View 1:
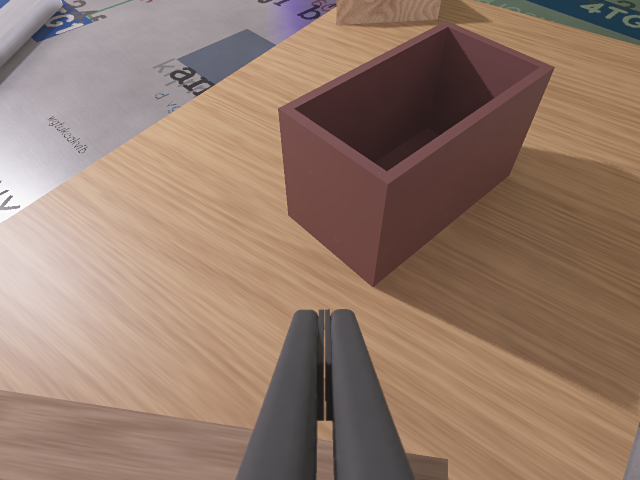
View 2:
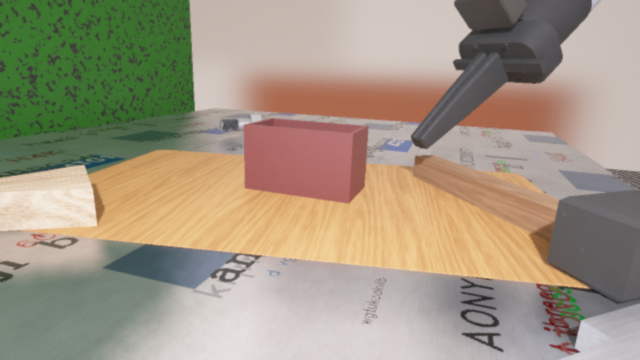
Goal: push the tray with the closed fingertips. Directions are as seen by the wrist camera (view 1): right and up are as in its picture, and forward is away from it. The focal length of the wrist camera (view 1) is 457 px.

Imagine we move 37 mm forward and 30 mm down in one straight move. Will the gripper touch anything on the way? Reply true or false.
true

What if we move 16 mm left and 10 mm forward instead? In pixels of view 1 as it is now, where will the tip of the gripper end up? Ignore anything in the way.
[268, 325]

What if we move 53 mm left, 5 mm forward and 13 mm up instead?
[137, 280]

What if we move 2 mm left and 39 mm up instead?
[317, 186]

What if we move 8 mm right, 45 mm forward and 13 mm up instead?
[344, 271]
